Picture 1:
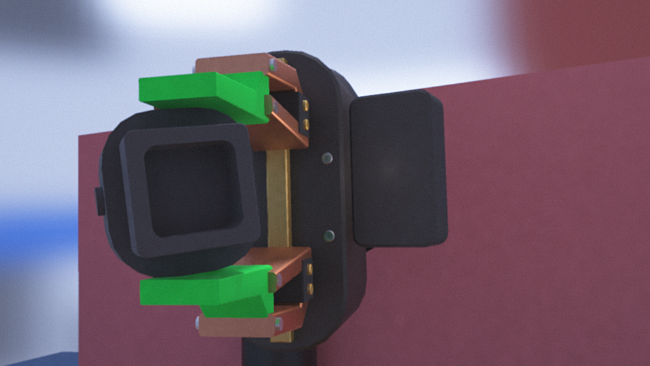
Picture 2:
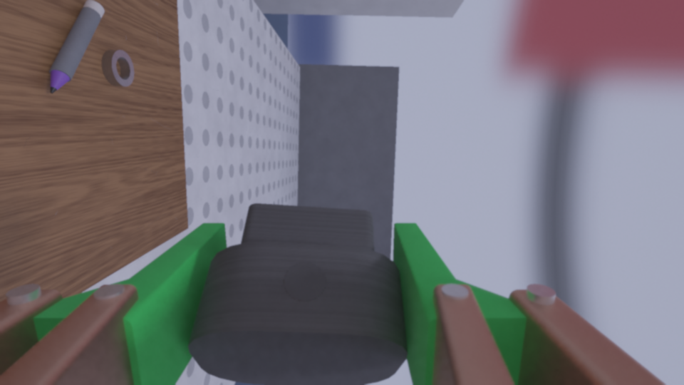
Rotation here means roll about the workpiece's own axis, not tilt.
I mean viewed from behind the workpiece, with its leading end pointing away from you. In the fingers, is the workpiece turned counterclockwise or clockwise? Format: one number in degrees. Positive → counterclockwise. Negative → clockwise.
-6
